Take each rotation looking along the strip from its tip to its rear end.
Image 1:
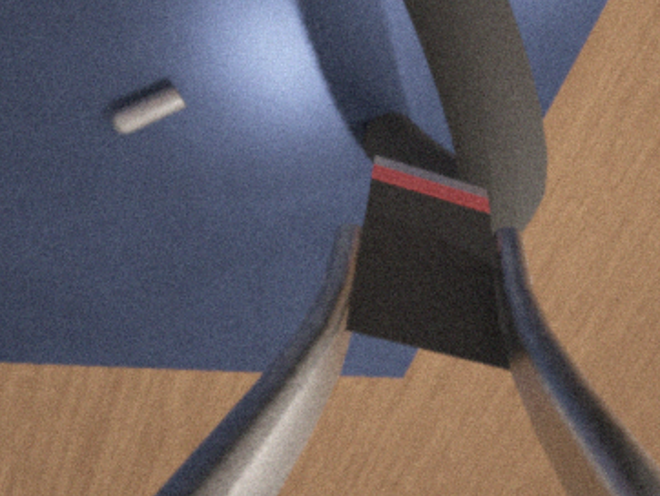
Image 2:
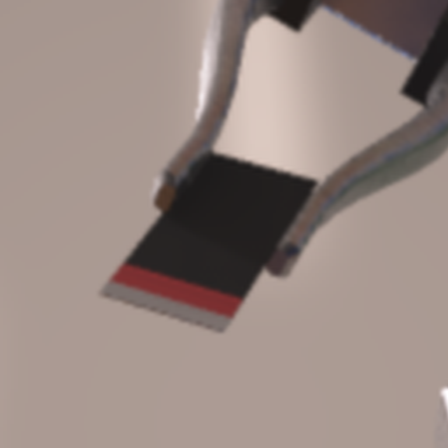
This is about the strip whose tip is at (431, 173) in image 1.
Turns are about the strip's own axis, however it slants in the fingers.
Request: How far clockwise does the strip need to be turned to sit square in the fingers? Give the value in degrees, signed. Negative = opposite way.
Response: 17.8
